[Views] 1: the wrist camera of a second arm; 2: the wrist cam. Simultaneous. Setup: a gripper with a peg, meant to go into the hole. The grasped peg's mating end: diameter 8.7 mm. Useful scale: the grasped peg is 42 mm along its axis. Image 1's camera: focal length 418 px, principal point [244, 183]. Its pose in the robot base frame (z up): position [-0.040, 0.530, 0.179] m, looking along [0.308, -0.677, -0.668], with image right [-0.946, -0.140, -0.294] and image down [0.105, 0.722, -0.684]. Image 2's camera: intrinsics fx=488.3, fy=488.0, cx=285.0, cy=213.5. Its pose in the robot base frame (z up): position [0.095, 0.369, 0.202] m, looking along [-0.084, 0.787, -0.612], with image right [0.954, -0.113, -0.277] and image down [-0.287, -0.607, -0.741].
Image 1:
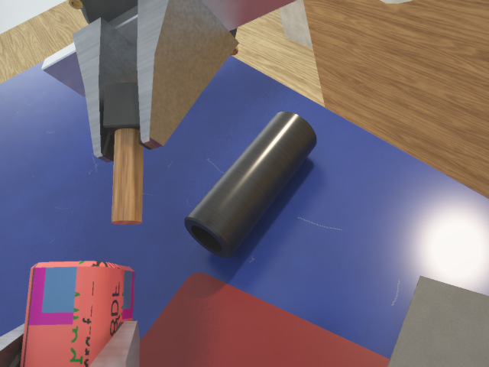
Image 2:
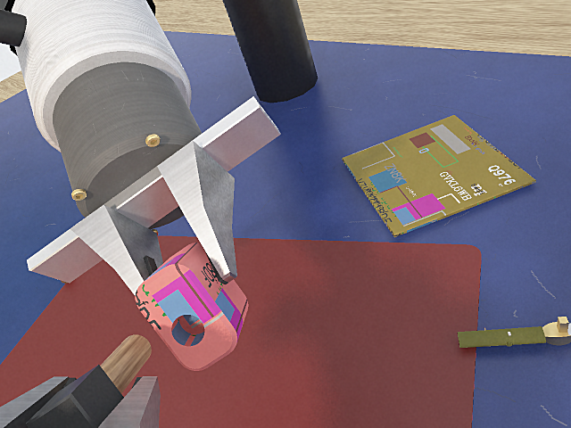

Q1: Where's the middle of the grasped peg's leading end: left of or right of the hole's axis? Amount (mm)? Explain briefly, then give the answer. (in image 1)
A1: Tip at [126, 222], hole at [96, 266]
Gap along the axis ≈ 11.9 mm
Pushed straight in, it lands at [124, 264]
Its miss has a component of 28.0 px right
Scale that way ≈ 3.58 px/mm
Offset = 28.0 / 3.58 = 7.8 mm
So: Right, 7.8 mm
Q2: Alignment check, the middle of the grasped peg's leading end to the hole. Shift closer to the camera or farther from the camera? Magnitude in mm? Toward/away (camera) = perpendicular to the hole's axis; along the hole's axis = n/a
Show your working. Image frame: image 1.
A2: Image 1: tip at [126, 222], hole at [96, 266]
Image 2: tip at [136, 349], hole at [188, 330]
Let g be the gap along the axis, d the offset away from image 1's camera, and s the offset to the right in image 1
s ≈ 7.8 mm
In image 1 it looks 12.6 mm out along the axis: 1.0 g - 0.07 d = 12.6
In image 2 it looks -10.0 mm across the axis (right is positive): 1.0 d - 0.1 s = -10.0
Solving: g = 12.0 mm, d = -9.2 mm
So: Farther, 9.2 mm
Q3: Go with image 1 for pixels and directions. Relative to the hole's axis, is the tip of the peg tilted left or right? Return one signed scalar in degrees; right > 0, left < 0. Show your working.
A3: Tip at [126, 222]
30 mm back along its center line: [129, 126]
If it were straight, that would be at [131, 127]
The difference has a component of 2.1 px left
At about 3.34 px/mm, that's 2.1 / 3.34 = 0.6 mm
Its back end leans asin(0.6 / 30) = 1° that way, so its tip points right
So: +1
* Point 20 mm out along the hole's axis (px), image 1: [101, 201]
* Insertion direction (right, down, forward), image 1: [0.02, 0.97, -0.26]
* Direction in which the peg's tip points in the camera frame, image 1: [0.04, 0.97, -0.23]
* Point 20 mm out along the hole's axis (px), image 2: [170, 359]
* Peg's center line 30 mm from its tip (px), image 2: [90, 403]
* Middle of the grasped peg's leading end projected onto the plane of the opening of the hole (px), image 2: [149, 332]
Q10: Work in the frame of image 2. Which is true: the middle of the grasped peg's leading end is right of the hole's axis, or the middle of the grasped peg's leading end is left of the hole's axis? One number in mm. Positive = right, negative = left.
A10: -12.1
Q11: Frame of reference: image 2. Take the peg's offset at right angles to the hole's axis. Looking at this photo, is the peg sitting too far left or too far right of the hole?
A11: It's sitting too far left.
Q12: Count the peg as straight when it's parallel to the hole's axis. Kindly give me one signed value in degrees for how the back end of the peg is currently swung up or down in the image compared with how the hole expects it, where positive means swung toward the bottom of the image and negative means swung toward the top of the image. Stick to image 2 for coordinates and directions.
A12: -2°
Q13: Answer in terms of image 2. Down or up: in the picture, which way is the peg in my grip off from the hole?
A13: down
